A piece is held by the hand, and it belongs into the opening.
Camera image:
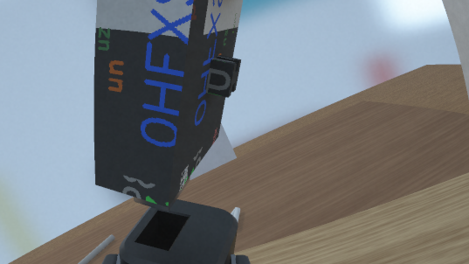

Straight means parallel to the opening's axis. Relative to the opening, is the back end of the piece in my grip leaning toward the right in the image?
Yes
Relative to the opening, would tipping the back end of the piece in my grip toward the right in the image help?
No
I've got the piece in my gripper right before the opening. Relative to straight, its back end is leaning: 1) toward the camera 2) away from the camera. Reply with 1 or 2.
1
